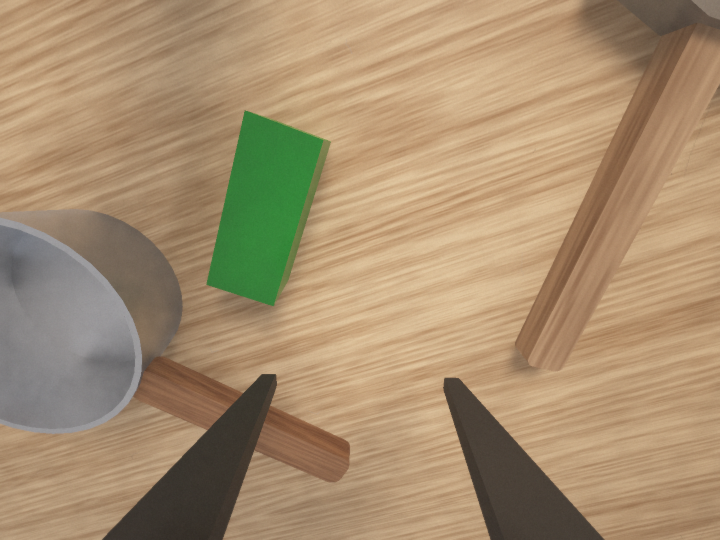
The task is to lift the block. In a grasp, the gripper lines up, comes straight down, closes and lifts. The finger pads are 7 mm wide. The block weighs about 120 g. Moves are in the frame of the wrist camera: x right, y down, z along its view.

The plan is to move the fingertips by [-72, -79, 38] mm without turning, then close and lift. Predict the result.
A finger hits the block on the way in.
